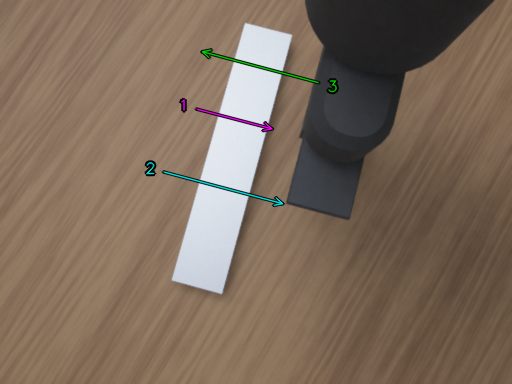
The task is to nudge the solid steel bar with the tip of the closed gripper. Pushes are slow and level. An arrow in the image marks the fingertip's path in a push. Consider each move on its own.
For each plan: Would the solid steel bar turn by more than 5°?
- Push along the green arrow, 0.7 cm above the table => Yes
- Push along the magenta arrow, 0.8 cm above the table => Yes
